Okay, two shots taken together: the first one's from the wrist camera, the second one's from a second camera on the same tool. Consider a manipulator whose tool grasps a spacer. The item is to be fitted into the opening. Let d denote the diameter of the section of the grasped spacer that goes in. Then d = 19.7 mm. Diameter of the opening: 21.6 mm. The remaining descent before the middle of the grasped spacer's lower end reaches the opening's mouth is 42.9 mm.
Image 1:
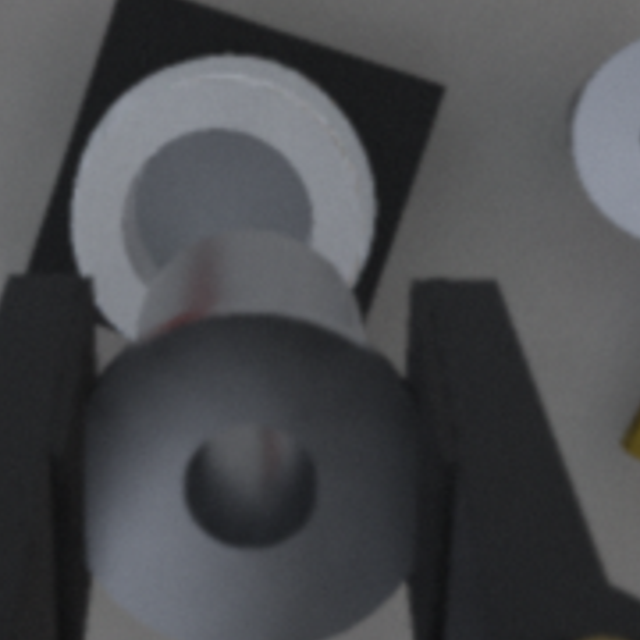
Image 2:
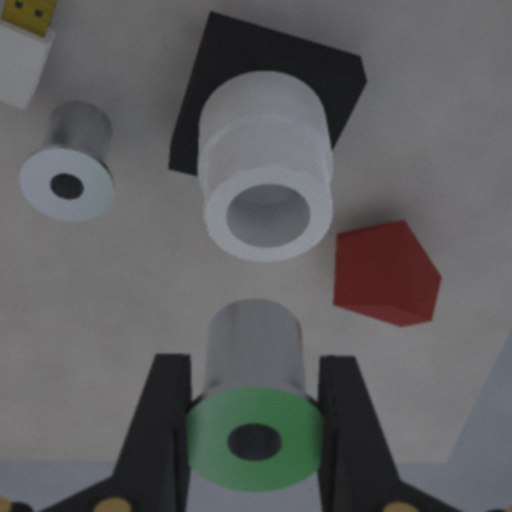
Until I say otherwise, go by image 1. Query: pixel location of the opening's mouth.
[217, 224]
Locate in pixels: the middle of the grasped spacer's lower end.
[249, 337]
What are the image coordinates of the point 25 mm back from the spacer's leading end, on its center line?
[250, 463]
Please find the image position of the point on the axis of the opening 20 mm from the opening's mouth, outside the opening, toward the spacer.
[208, 246]
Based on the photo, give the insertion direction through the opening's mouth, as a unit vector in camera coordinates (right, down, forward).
[0.05, -0.04, 1.00]
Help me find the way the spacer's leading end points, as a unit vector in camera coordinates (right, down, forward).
[0.02, -0.24, 0.97]
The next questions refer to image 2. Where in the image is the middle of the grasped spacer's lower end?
[254, 336]
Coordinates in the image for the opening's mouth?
[268, 217]
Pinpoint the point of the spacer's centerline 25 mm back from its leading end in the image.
[254, 425]
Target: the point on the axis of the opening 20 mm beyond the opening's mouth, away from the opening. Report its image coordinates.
[271, 273]
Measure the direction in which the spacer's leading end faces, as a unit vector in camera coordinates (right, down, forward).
[0.02, -0.58, 0.82]
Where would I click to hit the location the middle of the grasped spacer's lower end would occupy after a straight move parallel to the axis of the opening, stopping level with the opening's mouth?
[249, 201]
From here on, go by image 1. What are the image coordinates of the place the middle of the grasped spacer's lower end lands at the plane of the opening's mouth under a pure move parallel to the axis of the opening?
[259, 270]
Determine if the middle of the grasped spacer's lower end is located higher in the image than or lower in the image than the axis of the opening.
lower
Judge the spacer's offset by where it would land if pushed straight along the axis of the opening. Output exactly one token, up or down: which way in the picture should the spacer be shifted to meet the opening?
up
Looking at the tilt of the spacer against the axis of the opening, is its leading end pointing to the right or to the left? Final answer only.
left
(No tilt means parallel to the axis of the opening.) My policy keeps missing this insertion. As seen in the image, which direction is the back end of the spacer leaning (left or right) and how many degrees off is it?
Right, 1.6 degrees
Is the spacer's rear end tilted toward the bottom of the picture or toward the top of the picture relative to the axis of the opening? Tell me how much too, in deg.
down, 11.6 deg
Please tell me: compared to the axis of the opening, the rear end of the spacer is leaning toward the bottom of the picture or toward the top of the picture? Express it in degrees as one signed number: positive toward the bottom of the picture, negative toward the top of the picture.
11.6
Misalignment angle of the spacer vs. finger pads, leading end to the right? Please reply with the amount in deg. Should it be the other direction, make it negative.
0.0
